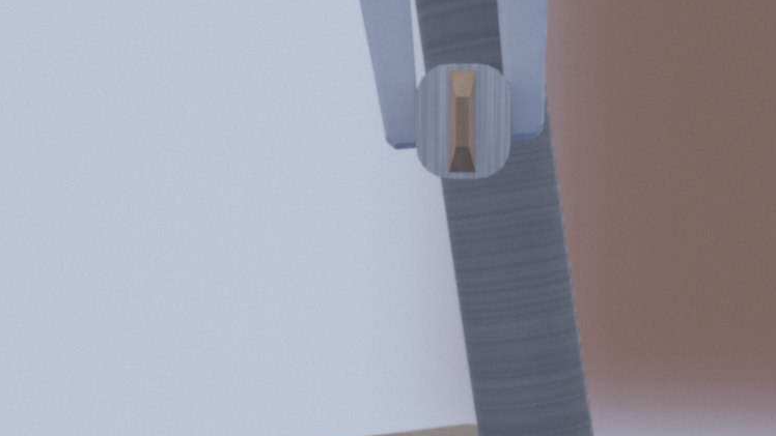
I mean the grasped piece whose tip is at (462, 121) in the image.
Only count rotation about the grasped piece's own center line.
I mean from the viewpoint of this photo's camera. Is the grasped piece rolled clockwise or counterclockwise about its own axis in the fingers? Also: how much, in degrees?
Clockwise, 4.4°
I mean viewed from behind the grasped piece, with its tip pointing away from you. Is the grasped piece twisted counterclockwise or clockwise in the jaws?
Counterclockwise
